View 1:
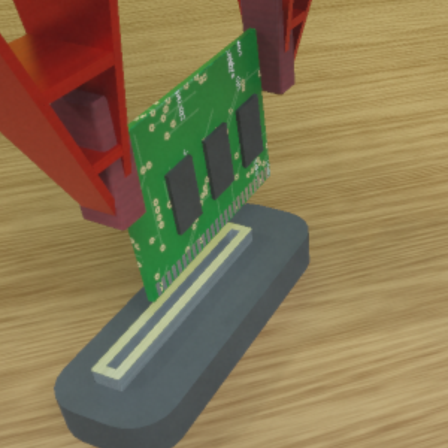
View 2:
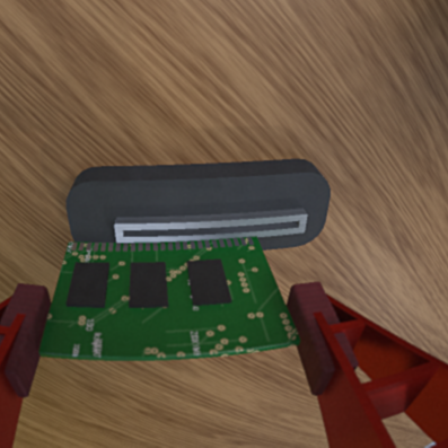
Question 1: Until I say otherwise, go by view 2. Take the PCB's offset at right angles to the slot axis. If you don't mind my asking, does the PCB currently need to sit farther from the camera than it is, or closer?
farther
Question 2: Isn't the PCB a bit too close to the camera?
Yes
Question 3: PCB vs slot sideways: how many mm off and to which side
14.4 mm, left
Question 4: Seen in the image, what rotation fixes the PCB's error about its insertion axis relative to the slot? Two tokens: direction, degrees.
anticlockwise 2
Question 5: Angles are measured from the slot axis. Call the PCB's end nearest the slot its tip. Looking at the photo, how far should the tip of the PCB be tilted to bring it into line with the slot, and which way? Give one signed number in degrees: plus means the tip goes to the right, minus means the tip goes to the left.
3°
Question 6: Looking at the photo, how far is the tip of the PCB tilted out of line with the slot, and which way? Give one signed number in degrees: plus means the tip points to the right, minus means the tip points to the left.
-3°
